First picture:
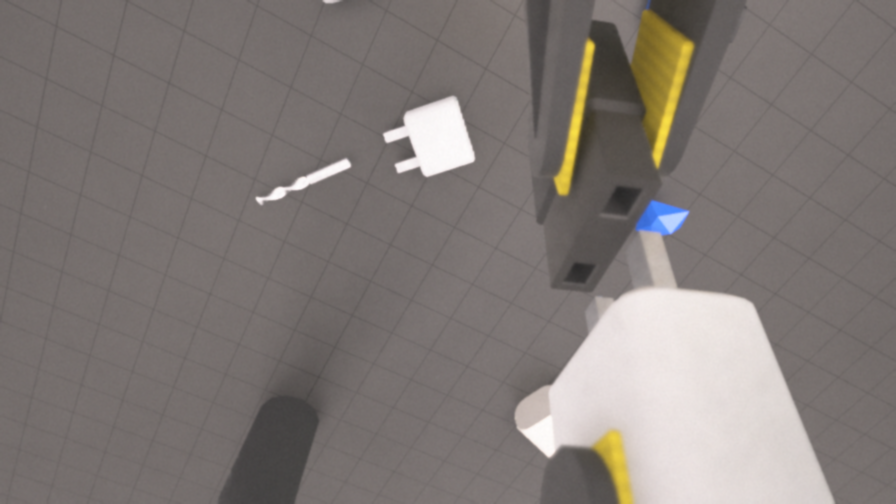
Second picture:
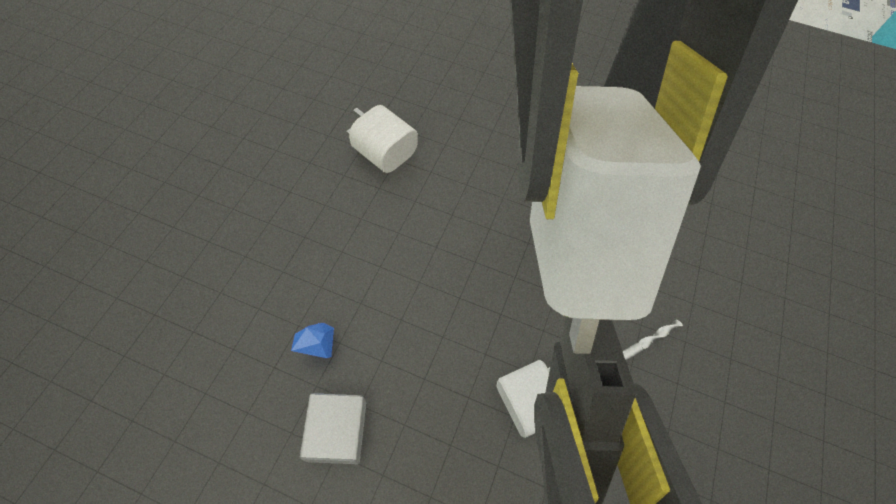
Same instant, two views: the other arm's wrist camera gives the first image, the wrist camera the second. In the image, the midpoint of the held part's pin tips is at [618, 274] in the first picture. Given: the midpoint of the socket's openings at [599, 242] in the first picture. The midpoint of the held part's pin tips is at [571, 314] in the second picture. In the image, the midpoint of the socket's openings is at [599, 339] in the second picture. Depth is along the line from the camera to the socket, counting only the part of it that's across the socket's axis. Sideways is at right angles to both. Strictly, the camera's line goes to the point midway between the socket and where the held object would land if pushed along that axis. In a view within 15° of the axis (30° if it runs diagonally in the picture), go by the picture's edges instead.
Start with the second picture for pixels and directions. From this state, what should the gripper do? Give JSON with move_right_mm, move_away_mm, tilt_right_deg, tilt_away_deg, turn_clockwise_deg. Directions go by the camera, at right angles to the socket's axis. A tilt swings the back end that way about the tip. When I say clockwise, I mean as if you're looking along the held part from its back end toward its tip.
{"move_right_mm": 8.3, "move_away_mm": -4.3, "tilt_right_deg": 0, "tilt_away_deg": 0, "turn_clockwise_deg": 0}
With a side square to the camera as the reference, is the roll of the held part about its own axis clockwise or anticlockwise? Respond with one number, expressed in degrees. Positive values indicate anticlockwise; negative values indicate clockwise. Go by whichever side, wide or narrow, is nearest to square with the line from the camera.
18
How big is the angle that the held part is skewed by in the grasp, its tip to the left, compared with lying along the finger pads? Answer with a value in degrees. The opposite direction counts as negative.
0
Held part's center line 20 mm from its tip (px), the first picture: [638, 364]
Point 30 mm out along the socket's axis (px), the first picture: [629, 387]
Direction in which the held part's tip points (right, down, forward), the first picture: [0.03, -0.78, 0.63]
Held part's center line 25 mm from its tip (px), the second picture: [588, 236]
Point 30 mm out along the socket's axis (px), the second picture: [625, 243]
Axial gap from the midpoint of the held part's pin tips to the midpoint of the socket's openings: 2.1 mm
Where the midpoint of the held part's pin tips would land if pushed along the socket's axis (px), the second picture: [570, 320]
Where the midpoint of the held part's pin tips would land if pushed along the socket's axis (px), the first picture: [616, 266]
